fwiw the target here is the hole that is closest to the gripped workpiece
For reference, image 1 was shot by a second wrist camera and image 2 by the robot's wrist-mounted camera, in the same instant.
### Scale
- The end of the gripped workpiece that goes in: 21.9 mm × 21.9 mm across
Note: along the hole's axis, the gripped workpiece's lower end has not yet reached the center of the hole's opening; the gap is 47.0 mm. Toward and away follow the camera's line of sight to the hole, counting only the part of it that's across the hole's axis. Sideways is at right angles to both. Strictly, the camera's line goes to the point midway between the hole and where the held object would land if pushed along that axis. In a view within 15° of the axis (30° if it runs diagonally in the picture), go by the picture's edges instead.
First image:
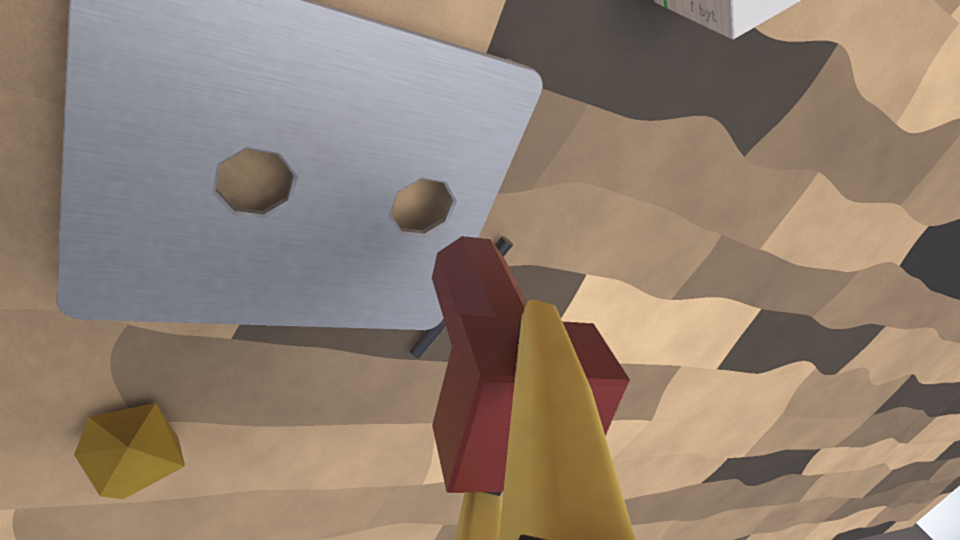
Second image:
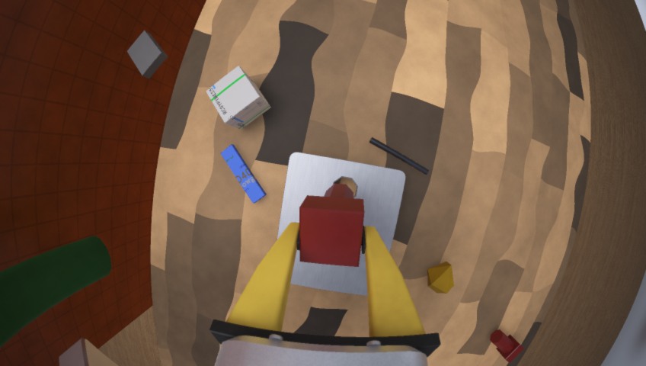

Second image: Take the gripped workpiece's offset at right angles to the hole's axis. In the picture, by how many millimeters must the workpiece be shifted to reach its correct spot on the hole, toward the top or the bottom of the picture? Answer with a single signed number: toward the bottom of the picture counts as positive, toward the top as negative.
-2 mm
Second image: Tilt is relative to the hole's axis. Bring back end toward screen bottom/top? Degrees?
Toward screen top, 11°
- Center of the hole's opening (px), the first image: (423, 208)
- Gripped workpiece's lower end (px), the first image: (468, 268)
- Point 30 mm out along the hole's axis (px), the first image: (451, 254)
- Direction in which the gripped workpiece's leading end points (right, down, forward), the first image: [-0.22, -0.51, 0.83]
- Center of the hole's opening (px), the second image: (344, 189)
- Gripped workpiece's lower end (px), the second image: (339, 197)
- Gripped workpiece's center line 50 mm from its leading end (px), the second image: (334, 222)
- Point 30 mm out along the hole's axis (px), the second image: (346, 192)
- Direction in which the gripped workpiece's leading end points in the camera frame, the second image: [0.14, -0.25, 0.96]
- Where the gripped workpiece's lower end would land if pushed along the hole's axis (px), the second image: (338, 191)
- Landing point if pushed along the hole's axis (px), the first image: (421, 193)
